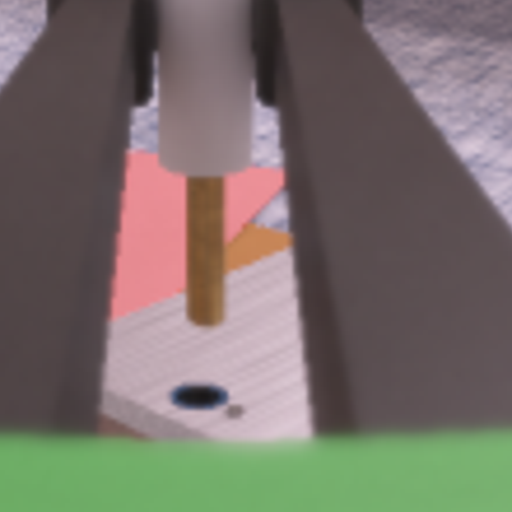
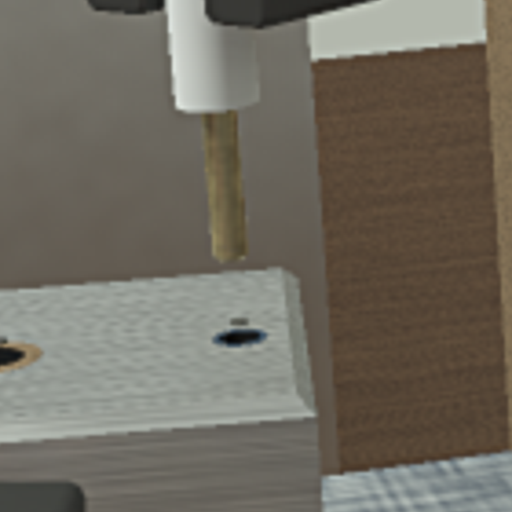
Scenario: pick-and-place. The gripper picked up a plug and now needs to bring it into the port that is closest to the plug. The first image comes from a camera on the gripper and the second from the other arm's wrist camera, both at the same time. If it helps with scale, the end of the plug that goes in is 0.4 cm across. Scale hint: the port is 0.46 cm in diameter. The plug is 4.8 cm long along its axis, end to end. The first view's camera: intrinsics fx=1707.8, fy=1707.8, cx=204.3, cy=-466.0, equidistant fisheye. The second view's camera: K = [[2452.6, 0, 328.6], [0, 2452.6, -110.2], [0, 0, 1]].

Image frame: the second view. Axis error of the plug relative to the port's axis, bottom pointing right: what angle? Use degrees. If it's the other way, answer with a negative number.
1
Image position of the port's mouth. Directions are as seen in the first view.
(199, 396)
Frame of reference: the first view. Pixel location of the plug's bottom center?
(206, 323)
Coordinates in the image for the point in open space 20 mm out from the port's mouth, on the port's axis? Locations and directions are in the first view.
(198, 225)
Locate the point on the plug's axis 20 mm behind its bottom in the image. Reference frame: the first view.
(205, 143)
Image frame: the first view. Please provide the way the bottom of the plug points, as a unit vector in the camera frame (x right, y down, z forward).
[0.00, 1.00, -0.03]
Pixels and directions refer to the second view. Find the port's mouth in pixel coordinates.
(240, 337)
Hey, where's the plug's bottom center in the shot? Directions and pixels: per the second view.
(231, 258)
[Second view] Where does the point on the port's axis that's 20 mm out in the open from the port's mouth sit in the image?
(227, 163)
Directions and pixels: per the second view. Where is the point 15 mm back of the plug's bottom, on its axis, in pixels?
(220, 127)
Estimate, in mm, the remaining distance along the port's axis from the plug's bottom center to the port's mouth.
9 mm
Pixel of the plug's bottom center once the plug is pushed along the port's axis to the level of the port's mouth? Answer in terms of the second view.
(237, 335)
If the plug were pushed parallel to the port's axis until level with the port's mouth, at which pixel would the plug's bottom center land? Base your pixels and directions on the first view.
(206, 397)
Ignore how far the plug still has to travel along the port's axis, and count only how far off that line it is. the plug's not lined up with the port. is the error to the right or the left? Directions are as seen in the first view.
to the right
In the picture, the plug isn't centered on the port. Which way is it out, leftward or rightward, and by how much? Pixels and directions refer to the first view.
Rightward, 1 mm
